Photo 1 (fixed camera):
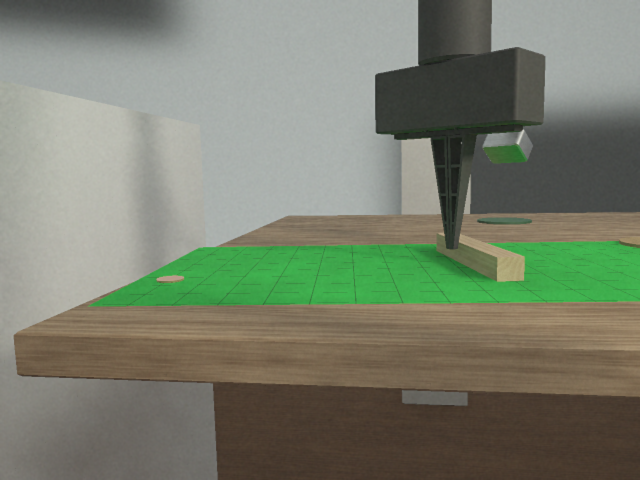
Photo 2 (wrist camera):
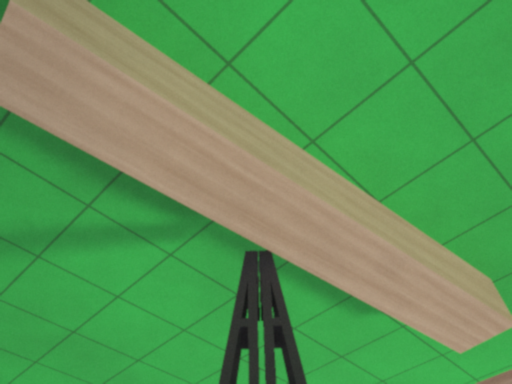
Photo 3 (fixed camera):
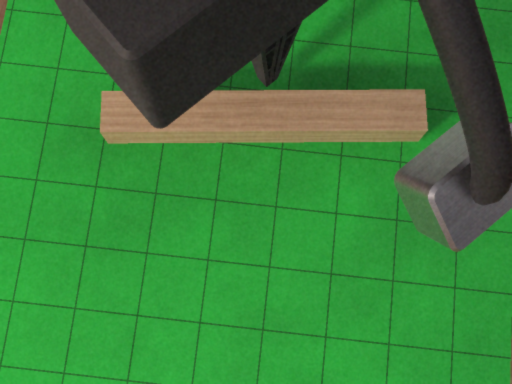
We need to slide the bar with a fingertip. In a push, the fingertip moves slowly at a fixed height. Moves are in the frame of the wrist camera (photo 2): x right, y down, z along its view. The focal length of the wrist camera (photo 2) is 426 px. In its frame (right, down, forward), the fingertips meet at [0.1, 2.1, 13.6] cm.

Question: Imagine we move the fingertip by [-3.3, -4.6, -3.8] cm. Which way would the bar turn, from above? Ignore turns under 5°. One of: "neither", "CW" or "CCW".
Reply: CW

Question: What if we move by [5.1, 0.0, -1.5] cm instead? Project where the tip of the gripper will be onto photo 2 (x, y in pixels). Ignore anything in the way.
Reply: [438, 267]
